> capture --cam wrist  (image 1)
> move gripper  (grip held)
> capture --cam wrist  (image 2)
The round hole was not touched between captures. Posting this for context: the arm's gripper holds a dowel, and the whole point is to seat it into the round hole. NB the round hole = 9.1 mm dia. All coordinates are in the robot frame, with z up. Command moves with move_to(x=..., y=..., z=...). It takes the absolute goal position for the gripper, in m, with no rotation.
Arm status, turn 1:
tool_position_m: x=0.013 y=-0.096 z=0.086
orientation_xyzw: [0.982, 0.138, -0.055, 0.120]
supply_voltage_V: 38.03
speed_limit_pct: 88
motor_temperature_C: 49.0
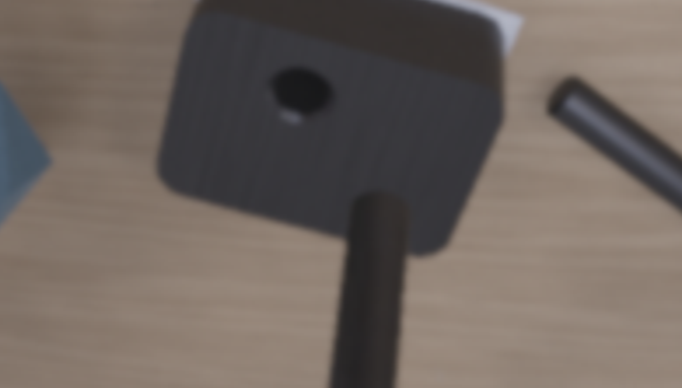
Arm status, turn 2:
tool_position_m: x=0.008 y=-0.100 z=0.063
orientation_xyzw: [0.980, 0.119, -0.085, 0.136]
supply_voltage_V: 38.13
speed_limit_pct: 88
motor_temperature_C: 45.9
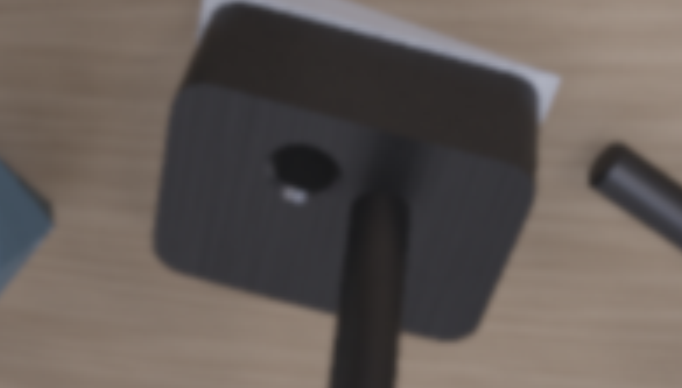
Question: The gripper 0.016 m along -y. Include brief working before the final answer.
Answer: Now at x=0.008 y=-0.100 z=0.063
Move by x=0.000 y=-0.016 z=0.000
x: 0.008 + 0.000 = 0.008
y: -0.100 - 0.016 = -0.116
z: 0.063 + 0.000 = 0.063
Final answer: move_to(x=0.008, y=-0.116, z=0.063)
